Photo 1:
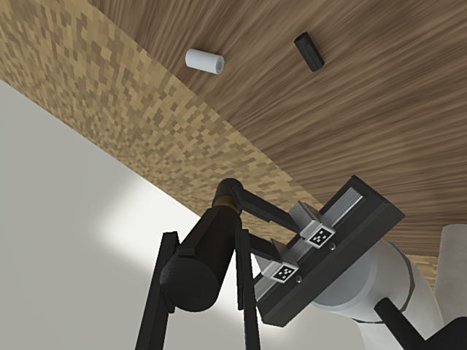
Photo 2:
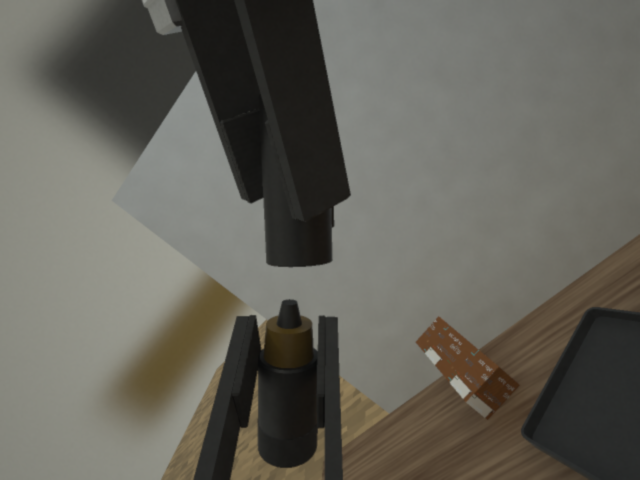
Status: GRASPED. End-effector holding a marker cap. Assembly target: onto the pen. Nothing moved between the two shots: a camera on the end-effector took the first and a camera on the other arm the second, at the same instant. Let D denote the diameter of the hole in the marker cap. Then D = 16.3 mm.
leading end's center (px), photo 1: [222, 223]
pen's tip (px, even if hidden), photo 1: [224, 219]
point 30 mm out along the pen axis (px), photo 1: [218, 249]
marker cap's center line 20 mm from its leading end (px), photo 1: [211, 243]
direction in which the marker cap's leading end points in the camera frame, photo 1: [0.18, -0.24, 0.95]
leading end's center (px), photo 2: [299, 262]
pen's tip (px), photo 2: [289, 302]
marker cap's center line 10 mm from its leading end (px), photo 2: [298, 228]
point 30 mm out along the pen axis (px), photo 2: [290, 202]
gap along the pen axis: 12.1 mm
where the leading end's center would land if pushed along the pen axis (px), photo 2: [298, 300]
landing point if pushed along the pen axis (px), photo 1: [224, 213]
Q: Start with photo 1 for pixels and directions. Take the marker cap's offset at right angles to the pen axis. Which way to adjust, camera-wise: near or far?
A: Far.
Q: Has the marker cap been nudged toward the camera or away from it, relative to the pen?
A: Toward it
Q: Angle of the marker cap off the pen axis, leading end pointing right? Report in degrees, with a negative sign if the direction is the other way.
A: 7.6
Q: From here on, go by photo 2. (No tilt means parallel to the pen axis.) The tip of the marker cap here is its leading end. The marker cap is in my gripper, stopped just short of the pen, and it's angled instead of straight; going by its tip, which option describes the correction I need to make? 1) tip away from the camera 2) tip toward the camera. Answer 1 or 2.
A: 1
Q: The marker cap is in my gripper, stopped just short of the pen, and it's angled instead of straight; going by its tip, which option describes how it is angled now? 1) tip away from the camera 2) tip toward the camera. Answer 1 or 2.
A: 2
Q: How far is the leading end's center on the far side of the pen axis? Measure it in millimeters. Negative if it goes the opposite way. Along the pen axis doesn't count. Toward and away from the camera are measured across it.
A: 1.7
